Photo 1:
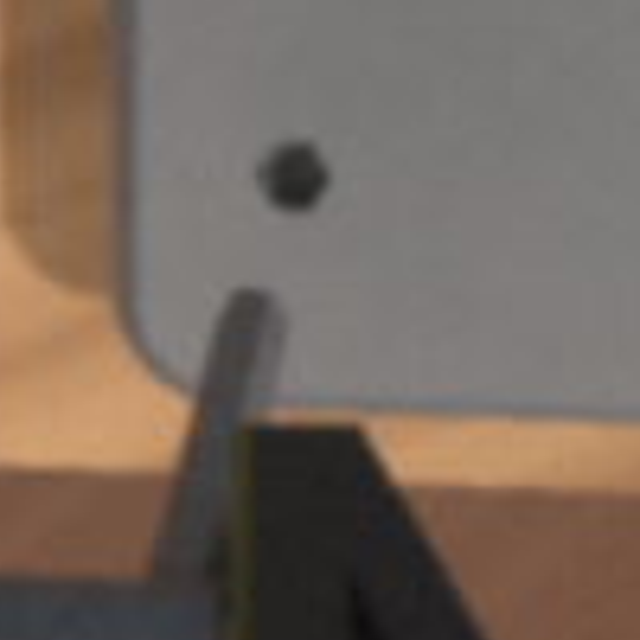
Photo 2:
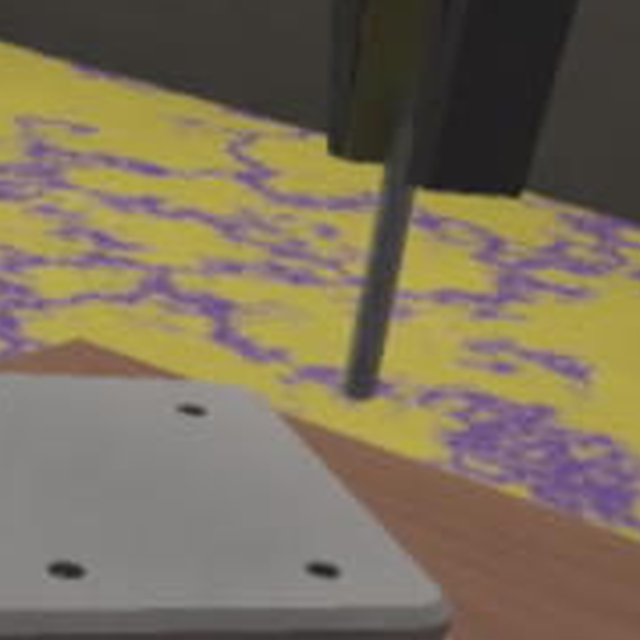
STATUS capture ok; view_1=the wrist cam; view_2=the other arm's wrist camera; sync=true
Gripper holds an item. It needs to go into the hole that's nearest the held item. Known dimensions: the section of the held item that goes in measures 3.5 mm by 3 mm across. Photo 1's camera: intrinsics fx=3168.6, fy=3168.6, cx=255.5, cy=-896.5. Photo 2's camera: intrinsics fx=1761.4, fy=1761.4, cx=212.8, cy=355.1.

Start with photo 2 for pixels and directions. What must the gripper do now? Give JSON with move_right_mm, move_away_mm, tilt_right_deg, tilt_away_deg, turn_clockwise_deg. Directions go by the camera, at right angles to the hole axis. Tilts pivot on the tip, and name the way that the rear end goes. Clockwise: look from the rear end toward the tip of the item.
{"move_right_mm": 0.0, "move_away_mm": 0.1, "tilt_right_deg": 0, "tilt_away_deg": 0, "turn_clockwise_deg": 0}
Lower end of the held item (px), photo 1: (254, 319)
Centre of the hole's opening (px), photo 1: (291, 176)
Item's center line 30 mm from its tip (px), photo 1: (176, 627)
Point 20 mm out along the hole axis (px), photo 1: (254, 322)
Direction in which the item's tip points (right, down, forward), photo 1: [0.10, -0.01, 1.00]
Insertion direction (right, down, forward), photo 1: [0.10, -0.01, 1.00]
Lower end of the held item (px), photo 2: (357, 396)
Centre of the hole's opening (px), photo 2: (323, 569)
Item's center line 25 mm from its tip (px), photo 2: (404, 158)
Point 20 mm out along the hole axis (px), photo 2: (357, 393)
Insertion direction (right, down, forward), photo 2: [-0.16, 0.94, 0.31]
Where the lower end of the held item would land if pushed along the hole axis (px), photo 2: (323, 570)
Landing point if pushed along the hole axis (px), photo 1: (290, 176)

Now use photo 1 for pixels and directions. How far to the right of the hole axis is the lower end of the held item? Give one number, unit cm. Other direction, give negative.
0.0
